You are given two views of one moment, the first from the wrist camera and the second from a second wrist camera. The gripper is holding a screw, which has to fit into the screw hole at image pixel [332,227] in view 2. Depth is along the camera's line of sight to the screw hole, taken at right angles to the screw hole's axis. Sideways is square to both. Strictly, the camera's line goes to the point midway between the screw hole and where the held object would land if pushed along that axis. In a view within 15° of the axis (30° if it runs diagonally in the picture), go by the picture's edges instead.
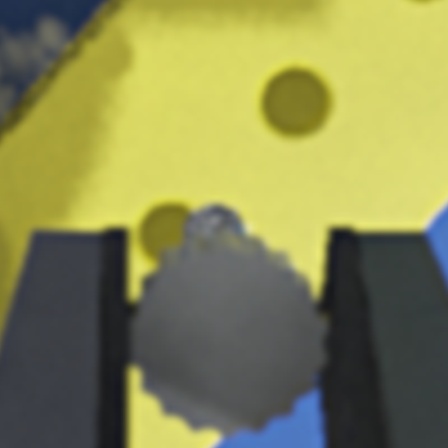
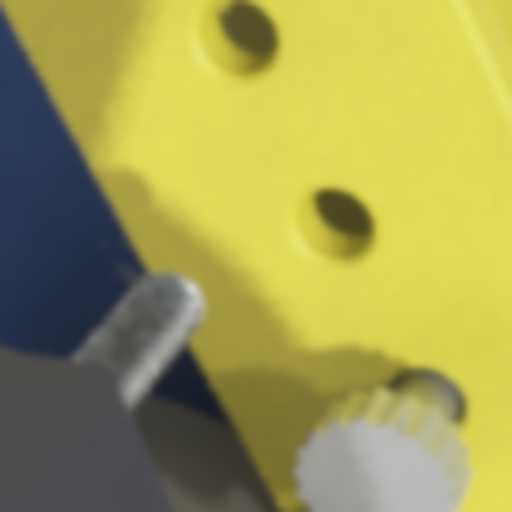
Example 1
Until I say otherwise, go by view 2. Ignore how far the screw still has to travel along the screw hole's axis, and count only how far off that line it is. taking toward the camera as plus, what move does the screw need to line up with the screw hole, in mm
-2 mm

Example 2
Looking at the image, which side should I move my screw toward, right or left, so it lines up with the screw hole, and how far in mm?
Right, 6 mm

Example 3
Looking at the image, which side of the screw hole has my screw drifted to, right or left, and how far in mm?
Left, 6 mm

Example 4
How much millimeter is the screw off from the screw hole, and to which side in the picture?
6 mm to the left
